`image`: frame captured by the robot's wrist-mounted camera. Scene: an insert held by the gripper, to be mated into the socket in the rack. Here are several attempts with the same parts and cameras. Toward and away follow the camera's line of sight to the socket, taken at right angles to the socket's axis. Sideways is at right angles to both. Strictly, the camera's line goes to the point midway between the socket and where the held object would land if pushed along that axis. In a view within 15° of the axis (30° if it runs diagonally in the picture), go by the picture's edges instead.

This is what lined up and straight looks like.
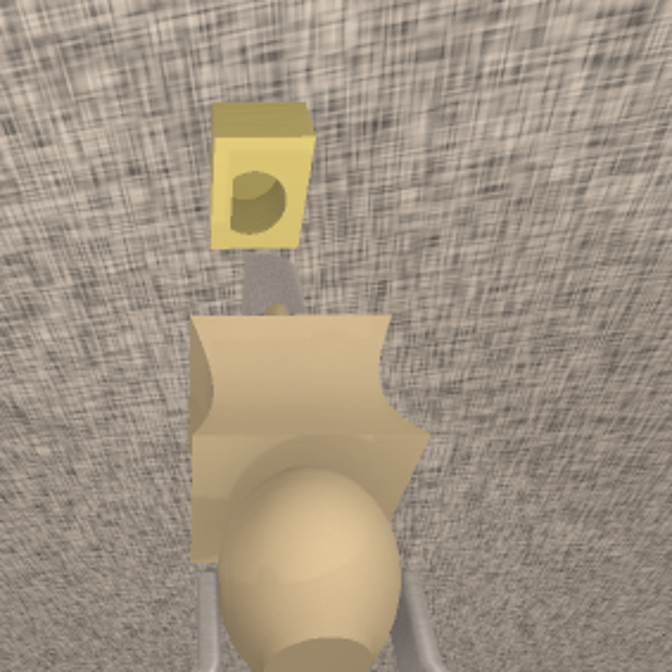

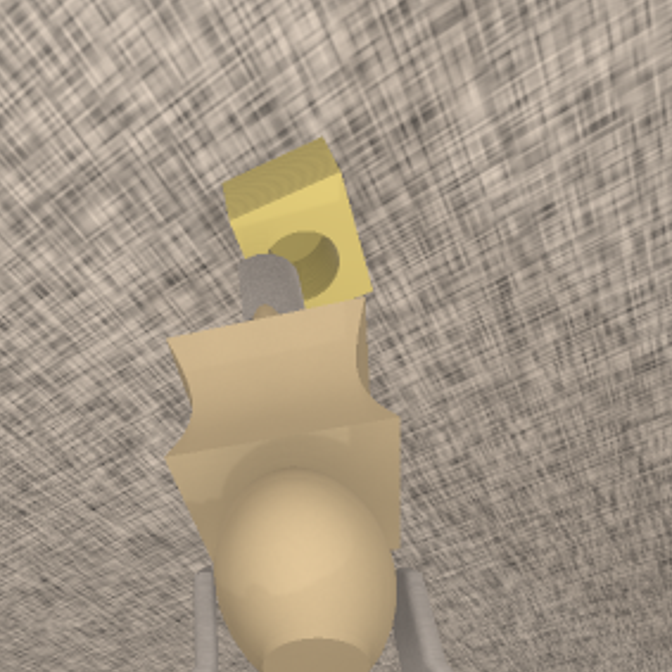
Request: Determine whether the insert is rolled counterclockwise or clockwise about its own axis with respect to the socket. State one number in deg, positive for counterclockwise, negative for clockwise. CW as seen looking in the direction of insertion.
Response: -9
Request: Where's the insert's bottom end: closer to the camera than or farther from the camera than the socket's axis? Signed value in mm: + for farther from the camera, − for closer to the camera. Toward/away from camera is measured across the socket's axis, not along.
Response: 0.1
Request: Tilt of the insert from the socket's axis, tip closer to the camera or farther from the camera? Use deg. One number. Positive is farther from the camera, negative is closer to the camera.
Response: -4
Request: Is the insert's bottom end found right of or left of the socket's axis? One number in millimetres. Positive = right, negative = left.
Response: -10.5

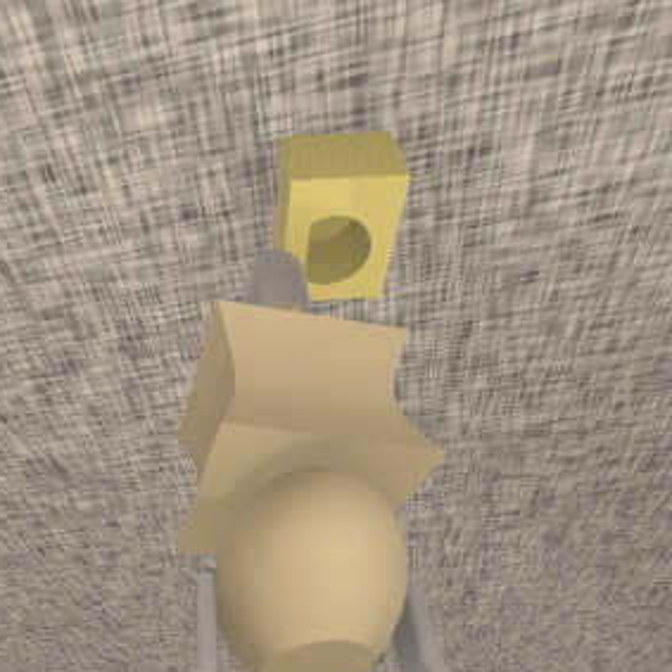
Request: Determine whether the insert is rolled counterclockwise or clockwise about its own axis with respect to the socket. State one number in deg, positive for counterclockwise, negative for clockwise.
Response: -13
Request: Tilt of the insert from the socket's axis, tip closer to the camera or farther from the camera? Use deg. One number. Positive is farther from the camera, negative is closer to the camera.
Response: -1
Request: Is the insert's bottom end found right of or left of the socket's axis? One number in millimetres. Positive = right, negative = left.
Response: -17.4

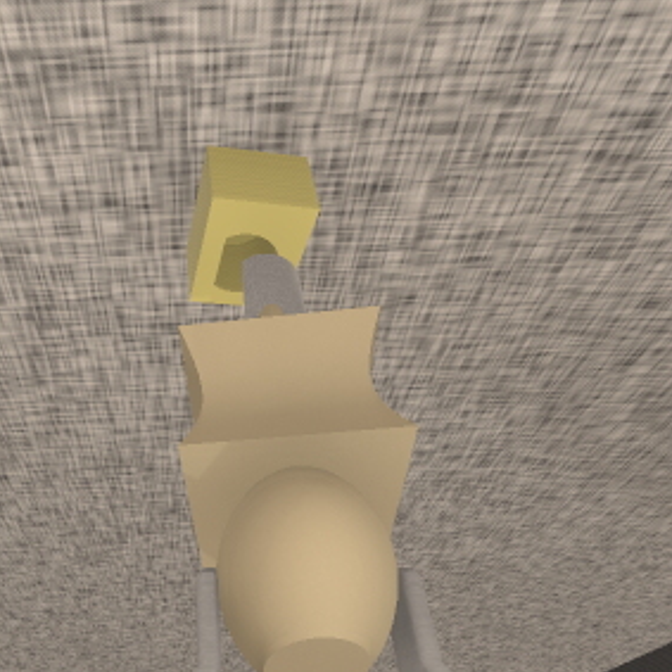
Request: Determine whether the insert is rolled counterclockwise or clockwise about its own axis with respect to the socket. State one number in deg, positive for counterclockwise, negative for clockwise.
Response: 16
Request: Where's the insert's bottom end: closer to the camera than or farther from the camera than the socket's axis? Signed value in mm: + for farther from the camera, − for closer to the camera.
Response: -2.7
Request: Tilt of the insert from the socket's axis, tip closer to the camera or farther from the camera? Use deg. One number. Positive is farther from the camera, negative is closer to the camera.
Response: 7
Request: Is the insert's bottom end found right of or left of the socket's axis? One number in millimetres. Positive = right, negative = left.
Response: 5.2

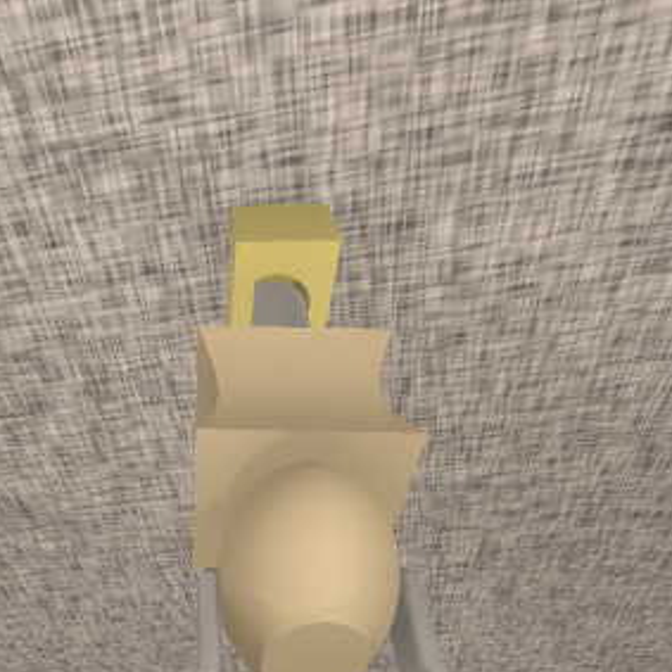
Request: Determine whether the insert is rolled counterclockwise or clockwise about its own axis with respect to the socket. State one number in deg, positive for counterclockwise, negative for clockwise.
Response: 0
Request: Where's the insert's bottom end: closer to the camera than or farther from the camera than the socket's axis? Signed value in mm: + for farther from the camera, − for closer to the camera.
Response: -4.7
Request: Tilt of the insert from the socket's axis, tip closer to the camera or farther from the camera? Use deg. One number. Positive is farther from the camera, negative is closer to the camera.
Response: 1
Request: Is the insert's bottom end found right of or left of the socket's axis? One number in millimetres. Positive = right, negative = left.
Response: -1.0

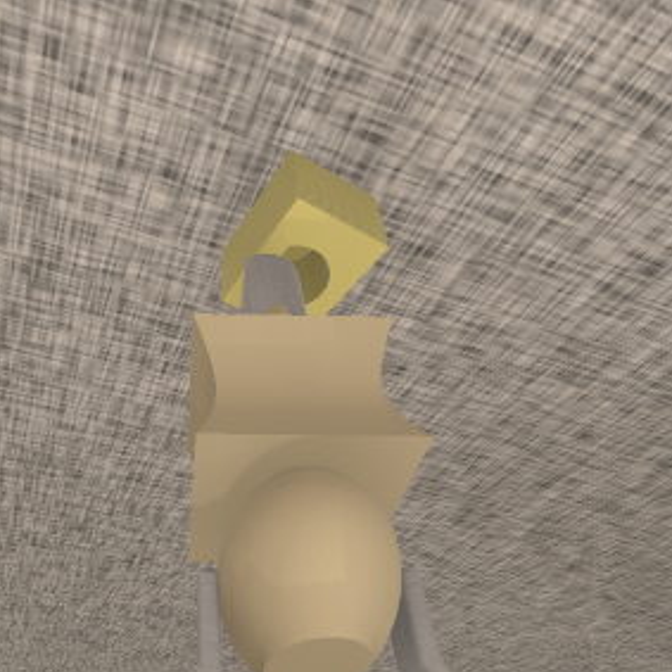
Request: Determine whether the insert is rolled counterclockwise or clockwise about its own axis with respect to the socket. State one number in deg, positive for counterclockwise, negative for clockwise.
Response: 26
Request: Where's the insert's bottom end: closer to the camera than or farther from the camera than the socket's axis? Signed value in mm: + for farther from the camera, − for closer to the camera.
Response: -1.8
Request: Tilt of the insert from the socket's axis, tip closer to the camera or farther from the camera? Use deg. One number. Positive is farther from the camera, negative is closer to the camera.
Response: 1
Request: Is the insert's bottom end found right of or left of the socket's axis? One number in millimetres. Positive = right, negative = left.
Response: -7.5

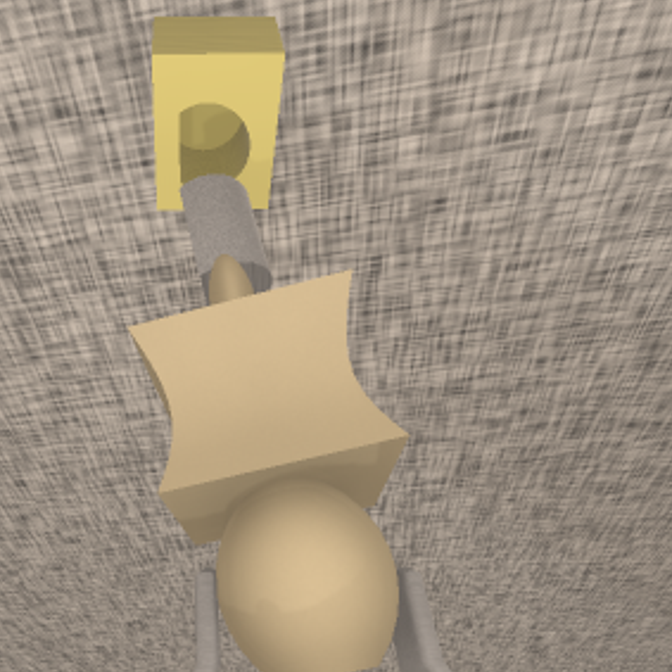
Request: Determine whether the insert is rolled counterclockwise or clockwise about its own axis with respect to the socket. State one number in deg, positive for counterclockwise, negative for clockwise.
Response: 11
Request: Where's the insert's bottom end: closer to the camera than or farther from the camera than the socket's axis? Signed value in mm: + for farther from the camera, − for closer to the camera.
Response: 5.9
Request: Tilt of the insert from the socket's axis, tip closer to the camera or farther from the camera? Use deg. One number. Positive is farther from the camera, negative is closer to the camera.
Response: -18
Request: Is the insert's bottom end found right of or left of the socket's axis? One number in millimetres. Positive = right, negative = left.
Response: -0.6
